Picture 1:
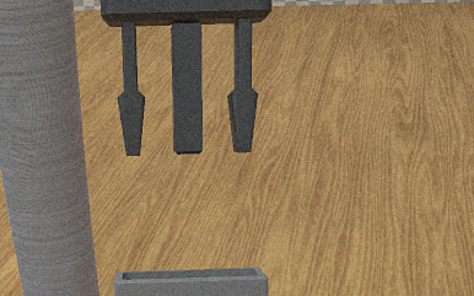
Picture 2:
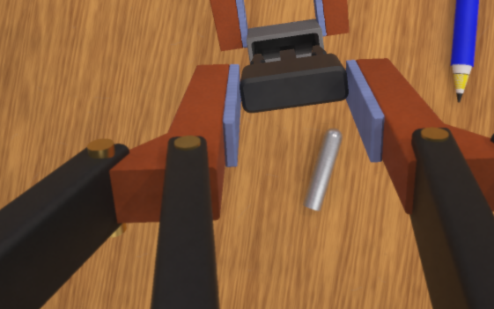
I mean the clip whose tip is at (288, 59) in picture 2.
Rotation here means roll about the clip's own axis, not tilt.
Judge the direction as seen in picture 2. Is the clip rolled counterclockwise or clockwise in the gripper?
Counterclockwise
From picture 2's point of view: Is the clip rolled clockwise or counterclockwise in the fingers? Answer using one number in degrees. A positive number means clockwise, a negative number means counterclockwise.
-6
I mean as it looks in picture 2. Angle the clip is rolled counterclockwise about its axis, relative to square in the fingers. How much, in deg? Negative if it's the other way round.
6
